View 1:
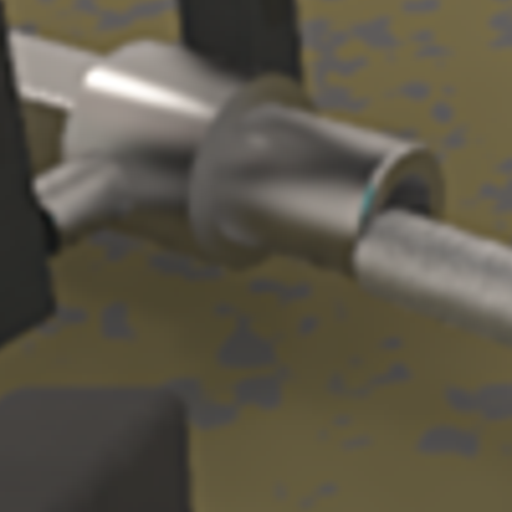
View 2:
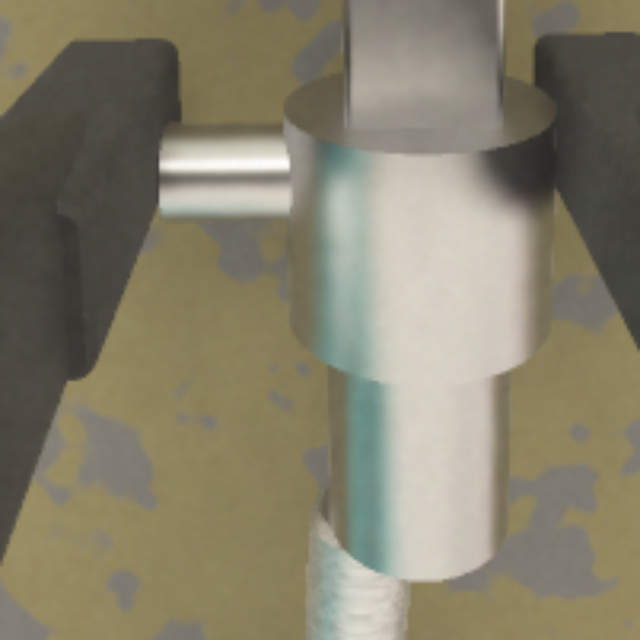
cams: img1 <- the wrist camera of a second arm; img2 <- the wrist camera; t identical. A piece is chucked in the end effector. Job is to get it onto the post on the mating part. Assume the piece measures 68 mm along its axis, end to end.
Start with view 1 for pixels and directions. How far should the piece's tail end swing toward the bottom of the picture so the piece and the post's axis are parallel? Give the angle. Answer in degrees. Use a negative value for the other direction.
-2

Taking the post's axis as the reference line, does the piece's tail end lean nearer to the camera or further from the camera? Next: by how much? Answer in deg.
3° nearer

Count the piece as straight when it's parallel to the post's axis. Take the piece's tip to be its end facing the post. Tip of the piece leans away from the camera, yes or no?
Yes

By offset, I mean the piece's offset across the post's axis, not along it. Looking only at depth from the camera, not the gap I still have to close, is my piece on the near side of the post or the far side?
It's on the far side.

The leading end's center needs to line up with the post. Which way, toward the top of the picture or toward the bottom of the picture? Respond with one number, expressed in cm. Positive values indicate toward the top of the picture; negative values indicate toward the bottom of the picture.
-0.39

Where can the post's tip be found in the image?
[380, 250]

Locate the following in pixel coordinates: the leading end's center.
[404, 217]

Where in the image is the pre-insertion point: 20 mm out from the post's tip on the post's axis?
[229, 195]

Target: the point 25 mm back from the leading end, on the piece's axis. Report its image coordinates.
[209, 158]

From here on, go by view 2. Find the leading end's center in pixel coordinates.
[418, 516]

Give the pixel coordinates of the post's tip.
[362, 508]

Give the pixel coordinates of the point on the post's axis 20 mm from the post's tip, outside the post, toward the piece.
[375, 285]

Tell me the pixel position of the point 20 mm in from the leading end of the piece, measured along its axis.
[418, 289]

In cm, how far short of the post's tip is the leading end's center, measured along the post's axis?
0.06 cm

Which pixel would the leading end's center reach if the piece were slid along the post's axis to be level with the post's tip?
[418, 522]

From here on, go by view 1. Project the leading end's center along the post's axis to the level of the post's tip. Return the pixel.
[409, 219]
